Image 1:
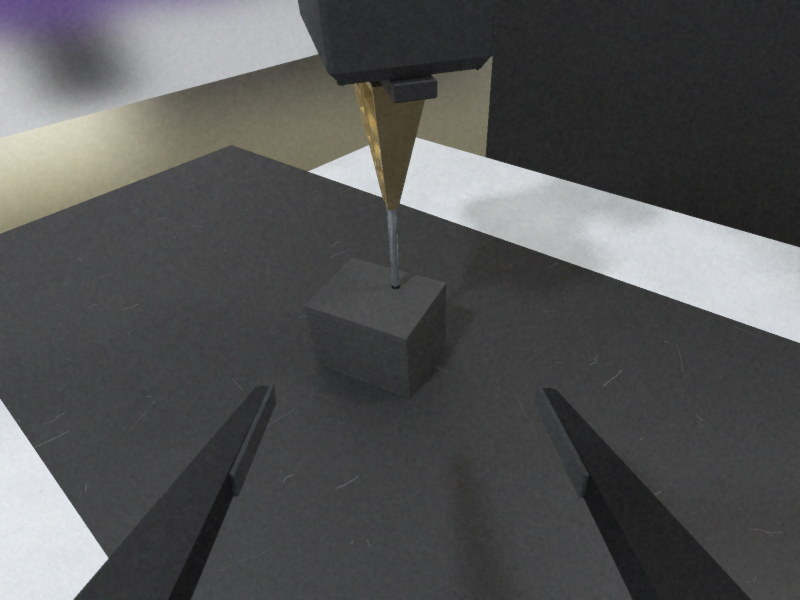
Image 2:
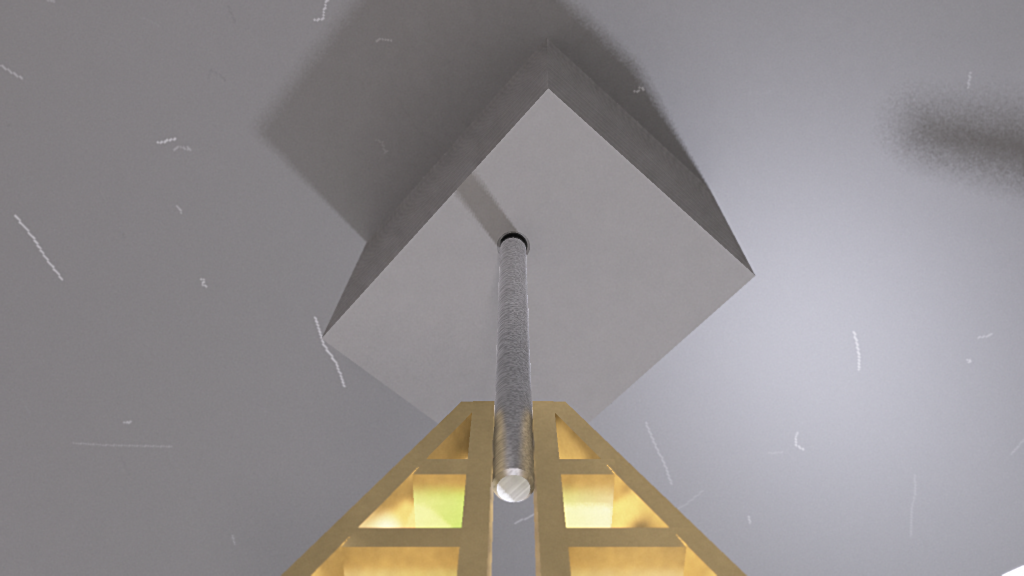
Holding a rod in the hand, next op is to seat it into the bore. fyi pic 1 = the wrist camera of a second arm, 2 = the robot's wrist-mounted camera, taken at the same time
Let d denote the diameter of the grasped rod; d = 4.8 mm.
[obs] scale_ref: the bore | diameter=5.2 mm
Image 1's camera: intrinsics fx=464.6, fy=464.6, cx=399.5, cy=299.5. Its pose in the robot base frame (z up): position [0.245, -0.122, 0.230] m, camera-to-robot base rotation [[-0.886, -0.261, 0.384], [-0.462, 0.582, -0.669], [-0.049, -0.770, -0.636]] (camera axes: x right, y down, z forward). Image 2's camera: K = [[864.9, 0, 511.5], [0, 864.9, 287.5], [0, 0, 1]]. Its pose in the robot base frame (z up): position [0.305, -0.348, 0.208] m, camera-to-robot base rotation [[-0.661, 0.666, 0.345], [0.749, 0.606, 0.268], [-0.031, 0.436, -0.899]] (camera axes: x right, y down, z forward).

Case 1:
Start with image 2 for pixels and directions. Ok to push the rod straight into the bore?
Yes. It's lined up and straight, so push it straight in.
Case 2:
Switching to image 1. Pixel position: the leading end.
x=395, y=284
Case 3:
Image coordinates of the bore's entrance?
x=395, y=286
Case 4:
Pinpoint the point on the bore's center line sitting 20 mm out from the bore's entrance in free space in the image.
x=394, y=258
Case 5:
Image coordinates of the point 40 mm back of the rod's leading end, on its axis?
x=392, y=226
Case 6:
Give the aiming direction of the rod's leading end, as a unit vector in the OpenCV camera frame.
[0.04, 0.75, 0.66]
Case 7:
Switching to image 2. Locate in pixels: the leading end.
x=512, y=248
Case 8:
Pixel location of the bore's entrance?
x=513, y=246
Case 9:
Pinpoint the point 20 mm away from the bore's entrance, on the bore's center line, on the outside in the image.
x=509, y=294
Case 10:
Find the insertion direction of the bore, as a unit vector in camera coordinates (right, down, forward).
[0.03, -0.44, 0.90]
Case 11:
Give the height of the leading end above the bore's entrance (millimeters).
1 mm
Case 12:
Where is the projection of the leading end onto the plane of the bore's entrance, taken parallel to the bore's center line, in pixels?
x=513, y=246
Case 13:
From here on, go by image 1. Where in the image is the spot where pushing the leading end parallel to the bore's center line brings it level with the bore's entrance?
x=396, y=286
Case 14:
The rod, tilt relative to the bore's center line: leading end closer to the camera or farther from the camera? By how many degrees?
Farther, 2°
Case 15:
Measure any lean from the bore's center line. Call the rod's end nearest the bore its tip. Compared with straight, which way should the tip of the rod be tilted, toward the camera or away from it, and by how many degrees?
Toward the camera, 2°
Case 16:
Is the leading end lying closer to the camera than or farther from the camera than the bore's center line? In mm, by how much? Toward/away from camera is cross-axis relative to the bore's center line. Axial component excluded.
0 mm
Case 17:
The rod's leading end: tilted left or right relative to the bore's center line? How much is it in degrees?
0°
